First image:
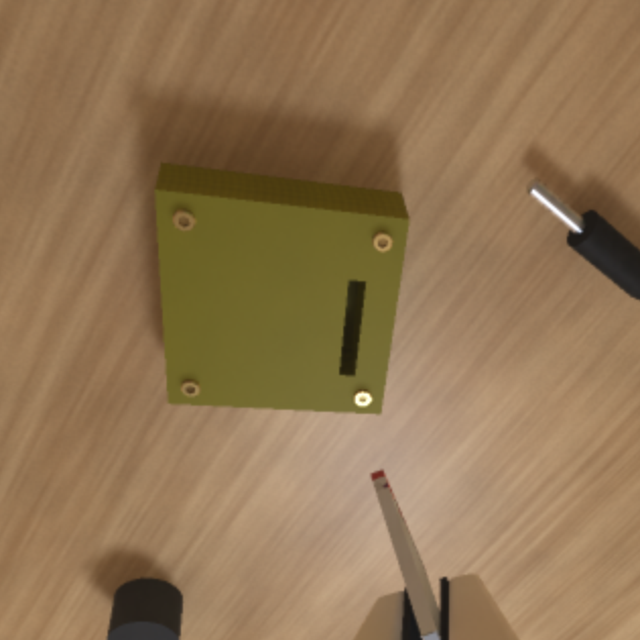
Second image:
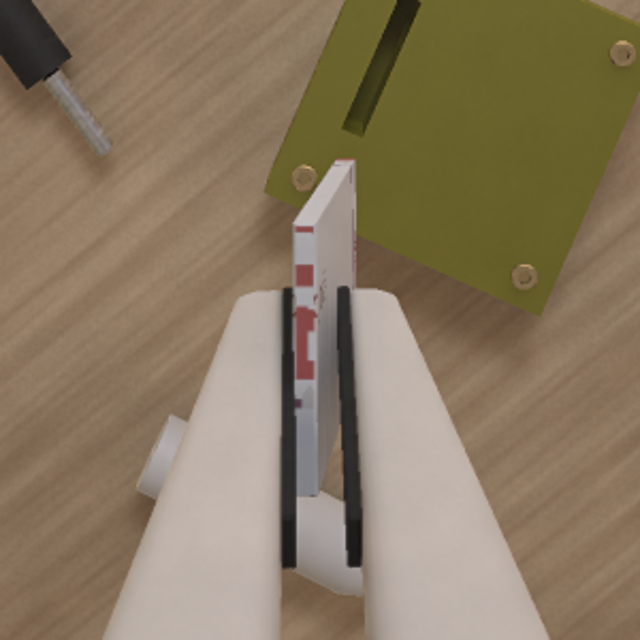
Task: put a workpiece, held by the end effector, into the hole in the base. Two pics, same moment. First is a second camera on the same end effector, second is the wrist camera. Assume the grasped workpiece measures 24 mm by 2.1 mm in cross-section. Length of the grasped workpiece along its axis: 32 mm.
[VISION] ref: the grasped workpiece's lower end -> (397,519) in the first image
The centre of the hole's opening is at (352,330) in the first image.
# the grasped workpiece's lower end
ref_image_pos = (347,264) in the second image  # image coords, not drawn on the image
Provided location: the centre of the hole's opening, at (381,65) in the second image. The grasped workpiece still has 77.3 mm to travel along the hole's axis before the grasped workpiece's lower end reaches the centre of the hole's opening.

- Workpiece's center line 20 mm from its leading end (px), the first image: (428,612)
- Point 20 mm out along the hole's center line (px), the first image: (358,377)
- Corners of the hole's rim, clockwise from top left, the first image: (348,279), (366,281), (355,376), (338,375)
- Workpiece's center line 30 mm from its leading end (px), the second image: (308,352)
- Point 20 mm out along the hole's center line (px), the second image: (382,87)
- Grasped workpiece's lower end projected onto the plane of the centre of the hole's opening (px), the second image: (354,120)
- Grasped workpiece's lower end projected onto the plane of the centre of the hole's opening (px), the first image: (358,290)

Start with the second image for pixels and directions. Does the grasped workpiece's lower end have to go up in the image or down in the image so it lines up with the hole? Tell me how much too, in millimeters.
Up, 10 mm

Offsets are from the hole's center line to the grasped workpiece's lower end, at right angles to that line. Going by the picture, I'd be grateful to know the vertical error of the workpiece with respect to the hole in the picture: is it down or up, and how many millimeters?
Down, 10 mm

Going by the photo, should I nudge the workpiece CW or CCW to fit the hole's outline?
Nudge it 24° CW.

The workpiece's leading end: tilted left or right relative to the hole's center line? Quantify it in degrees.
Right, 6°

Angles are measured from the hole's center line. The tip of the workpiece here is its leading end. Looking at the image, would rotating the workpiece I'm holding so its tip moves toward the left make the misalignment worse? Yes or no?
No

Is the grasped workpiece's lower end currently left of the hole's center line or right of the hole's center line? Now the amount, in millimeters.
Left, 5 mm

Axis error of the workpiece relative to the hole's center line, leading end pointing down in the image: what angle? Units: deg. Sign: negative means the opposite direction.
3

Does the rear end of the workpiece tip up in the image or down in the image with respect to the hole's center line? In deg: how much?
Up, 3°
